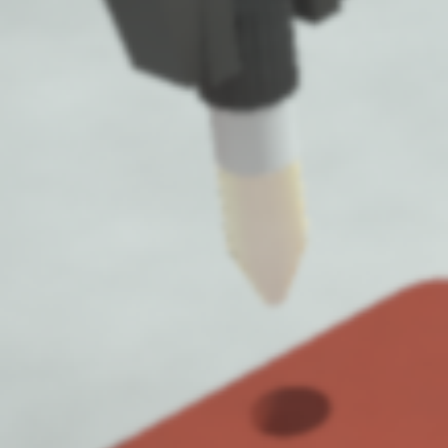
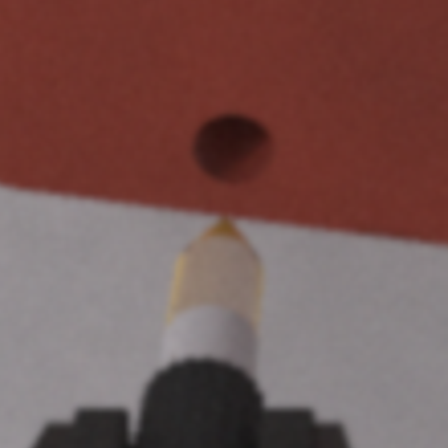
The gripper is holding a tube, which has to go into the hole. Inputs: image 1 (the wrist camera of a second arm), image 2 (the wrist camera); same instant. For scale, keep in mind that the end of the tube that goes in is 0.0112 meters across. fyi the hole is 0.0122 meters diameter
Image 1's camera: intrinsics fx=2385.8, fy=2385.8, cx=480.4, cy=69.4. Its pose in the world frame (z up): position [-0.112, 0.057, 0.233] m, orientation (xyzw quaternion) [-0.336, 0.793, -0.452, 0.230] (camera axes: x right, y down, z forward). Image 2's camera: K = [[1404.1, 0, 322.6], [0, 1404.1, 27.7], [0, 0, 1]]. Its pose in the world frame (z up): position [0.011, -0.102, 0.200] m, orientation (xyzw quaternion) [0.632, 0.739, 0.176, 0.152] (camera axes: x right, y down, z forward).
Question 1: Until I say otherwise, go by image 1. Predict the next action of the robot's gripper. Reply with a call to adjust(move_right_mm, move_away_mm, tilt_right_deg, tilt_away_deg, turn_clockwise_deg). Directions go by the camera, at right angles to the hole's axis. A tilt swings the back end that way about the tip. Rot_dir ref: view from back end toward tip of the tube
adjust(0.3, -0.3, 0, 0, 0)
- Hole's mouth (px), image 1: [289, 411]
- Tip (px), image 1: [274, 301]
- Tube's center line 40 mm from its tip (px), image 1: [244, 51]
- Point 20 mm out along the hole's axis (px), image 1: [275, 296]
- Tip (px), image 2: [225, 227]
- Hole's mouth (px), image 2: [233, 149]
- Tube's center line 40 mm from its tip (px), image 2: [199, 438]
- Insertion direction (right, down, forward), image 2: [0.00, -0.45, 0.89]
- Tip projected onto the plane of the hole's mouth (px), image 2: [233, 152]
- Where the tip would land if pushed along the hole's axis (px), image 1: [287, 410]
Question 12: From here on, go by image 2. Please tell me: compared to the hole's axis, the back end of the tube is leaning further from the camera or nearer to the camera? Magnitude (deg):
0.0°
